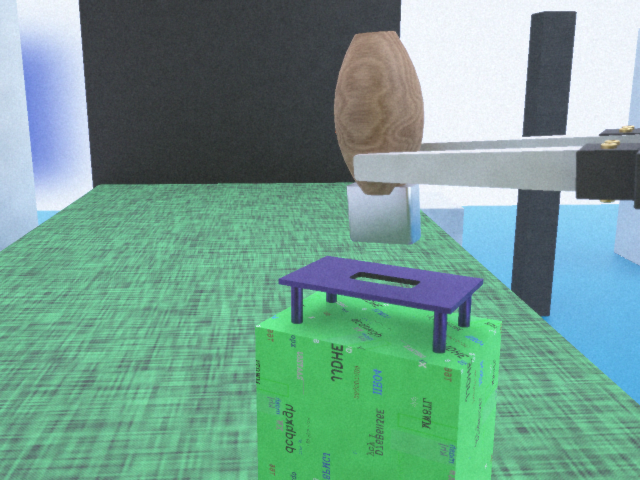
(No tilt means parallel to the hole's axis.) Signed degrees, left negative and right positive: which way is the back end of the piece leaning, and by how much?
-4.2°
